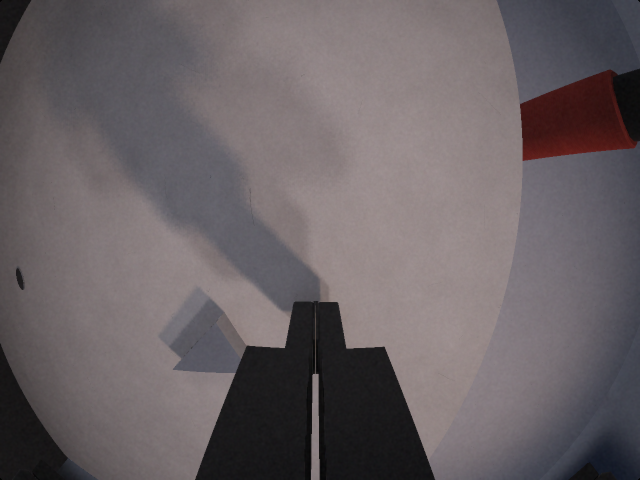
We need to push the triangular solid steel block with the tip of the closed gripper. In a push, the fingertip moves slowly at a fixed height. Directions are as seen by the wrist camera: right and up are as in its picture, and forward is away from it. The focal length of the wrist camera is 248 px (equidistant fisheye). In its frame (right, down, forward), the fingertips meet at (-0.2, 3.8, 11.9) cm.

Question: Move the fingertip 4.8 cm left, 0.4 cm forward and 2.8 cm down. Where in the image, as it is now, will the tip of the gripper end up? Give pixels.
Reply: (230, 357)

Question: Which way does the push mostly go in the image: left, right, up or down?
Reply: left

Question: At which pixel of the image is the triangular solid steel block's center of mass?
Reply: (214, 351)

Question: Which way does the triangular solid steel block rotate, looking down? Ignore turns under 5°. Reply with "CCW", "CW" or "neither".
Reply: CW

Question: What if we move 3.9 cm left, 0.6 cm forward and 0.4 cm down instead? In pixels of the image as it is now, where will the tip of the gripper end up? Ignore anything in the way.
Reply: (243, 317)
